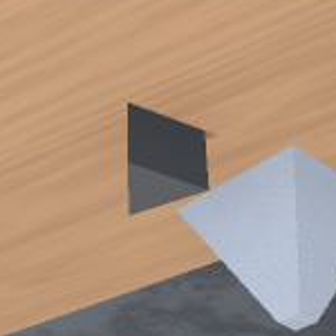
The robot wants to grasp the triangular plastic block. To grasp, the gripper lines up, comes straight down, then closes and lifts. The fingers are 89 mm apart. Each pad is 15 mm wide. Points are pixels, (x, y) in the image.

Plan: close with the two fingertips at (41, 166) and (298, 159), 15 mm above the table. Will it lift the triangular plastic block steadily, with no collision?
Yes.
